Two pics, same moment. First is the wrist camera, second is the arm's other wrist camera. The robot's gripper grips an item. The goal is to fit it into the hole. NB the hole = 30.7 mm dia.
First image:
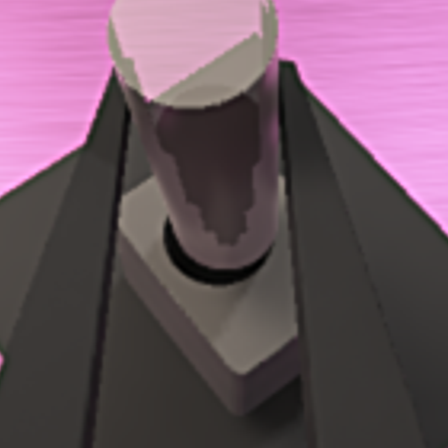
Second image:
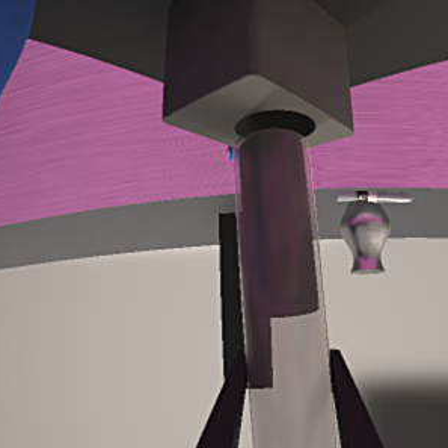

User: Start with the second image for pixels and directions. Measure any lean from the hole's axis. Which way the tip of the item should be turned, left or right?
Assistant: It should be turned to the right.
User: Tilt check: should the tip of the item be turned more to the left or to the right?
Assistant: right
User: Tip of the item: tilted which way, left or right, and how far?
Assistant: 2° to the left
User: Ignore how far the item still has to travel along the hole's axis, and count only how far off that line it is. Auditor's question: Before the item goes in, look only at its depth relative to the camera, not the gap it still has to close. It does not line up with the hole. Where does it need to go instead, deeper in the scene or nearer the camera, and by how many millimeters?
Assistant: Nearer the camera, 1.5 mm
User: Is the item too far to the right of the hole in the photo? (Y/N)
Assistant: N
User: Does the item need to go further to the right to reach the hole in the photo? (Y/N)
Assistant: Y
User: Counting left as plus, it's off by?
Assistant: 2.1 mm
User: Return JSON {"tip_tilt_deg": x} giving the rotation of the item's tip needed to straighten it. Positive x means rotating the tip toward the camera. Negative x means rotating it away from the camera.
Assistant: {"tip_tilt_deg": 7}
